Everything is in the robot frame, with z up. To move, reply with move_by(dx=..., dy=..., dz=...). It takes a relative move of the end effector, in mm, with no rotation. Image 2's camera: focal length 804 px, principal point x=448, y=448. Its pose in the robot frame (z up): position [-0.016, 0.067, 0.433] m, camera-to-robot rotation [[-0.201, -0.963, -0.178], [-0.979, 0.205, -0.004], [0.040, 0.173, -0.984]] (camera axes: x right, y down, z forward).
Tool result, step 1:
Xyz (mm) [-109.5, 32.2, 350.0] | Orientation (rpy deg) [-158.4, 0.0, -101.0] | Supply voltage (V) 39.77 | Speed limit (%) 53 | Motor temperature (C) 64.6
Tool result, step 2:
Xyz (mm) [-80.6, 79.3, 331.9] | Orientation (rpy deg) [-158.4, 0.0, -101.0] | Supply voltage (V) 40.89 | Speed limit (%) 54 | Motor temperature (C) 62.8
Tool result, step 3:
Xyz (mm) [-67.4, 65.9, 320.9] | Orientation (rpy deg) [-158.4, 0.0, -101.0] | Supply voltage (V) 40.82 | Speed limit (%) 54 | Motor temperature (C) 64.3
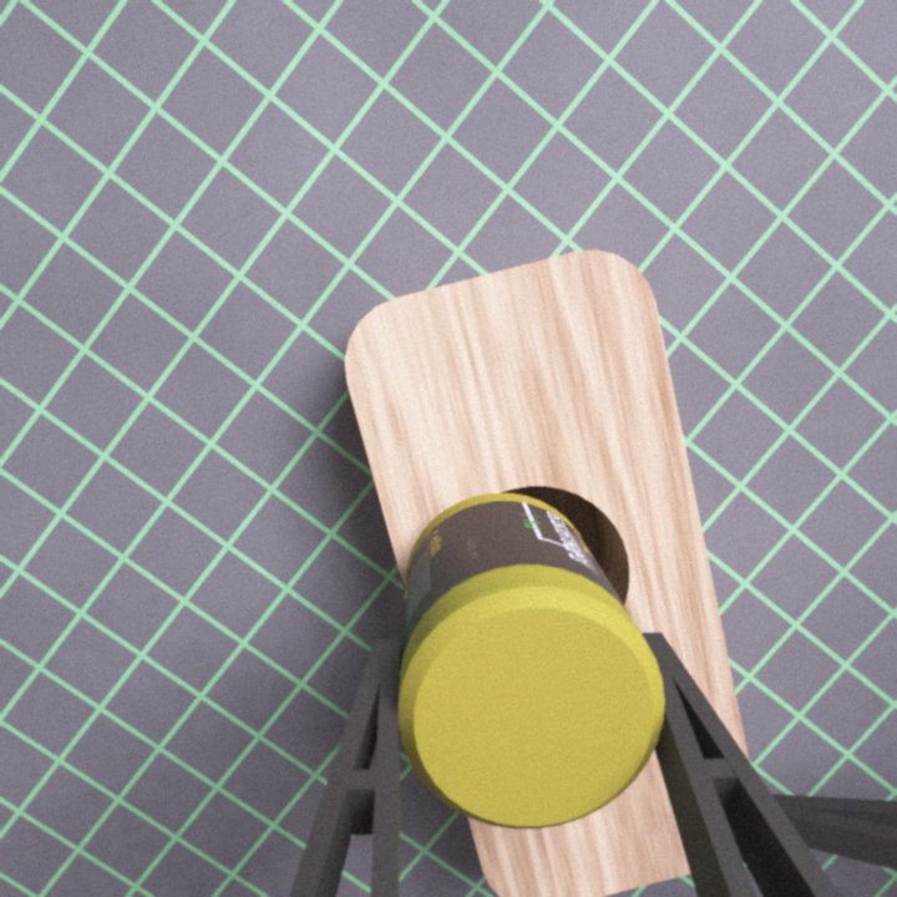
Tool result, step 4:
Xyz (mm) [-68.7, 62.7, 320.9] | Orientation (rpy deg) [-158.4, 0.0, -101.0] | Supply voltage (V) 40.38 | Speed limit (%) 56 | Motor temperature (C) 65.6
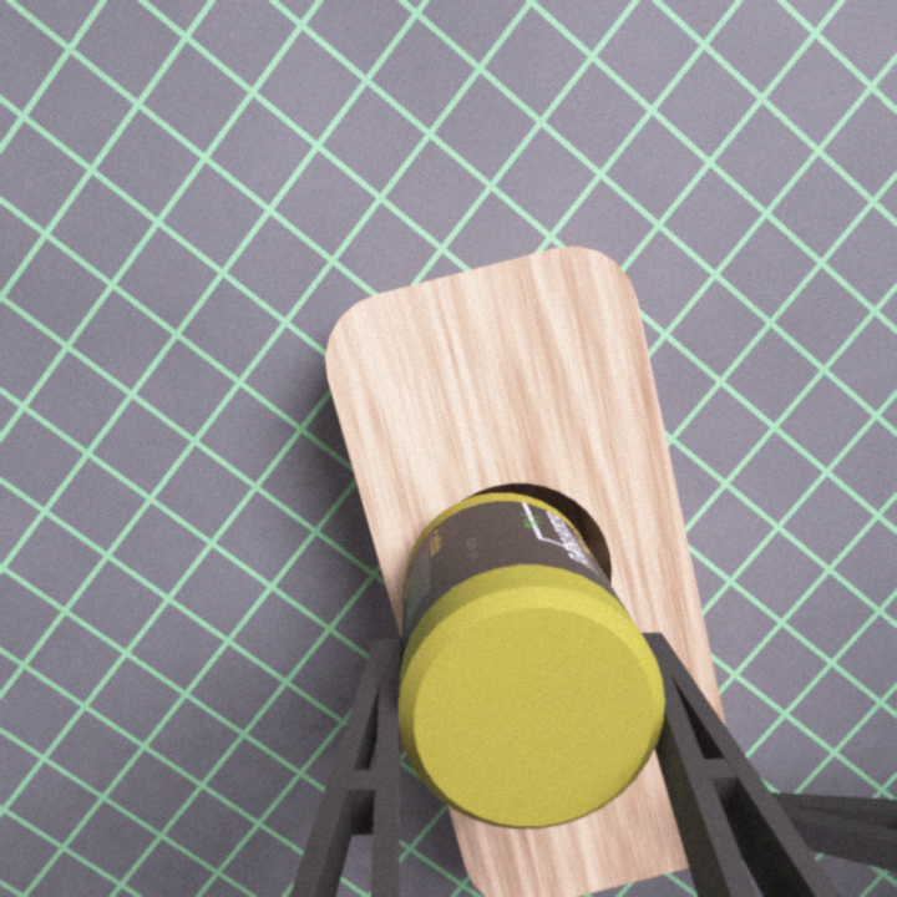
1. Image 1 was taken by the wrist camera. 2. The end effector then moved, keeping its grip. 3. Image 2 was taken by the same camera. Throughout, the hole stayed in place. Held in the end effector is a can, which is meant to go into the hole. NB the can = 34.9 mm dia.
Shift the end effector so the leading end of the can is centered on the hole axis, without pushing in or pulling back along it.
move_by(dx=-0.5, dy=-3.6, dz=0.0)
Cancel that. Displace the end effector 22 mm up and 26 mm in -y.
move_by(dx=0.0, dy=-26.0, dz=22.0)
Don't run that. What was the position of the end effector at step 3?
[-67.4, 65.9, 320.9]
